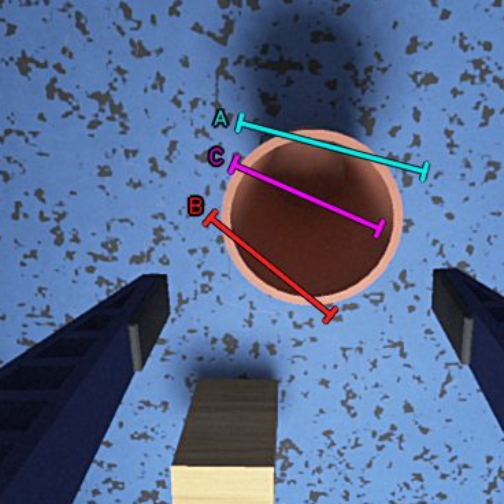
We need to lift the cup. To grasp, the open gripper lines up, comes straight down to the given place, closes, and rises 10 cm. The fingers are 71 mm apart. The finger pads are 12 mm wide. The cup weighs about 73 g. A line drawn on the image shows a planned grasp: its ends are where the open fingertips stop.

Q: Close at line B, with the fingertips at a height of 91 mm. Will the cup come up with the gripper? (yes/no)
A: no
